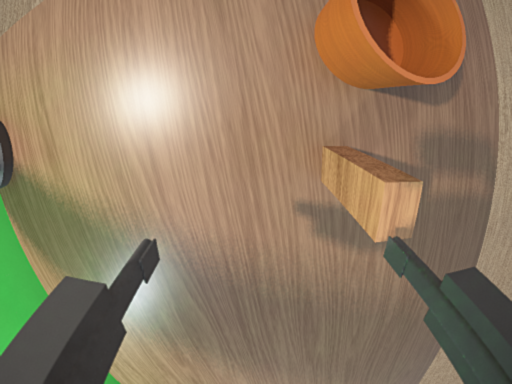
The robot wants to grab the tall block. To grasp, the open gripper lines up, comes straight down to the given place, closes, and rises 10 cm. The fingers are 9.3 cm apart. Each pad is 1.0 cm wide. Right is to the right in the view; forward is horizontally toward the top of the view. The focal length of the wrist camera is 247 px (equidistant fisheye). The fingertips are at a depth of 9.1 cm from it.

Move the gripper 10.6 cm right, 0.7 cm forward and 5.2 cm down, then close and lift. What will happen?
A finger hits the tall block on the way in.

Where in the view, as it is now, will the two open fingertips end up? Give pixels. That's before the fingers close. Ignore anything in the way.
(366, 189) and (465, 190)

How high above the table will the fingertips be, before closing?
6.5 cm

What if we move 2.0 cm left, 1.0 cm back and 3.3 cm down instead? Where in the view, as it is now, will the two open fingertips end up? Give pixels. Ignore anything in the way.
(147, 232) and (319, 233)

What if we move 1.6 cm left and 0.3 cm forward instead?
(122, 240) and (353, 243)
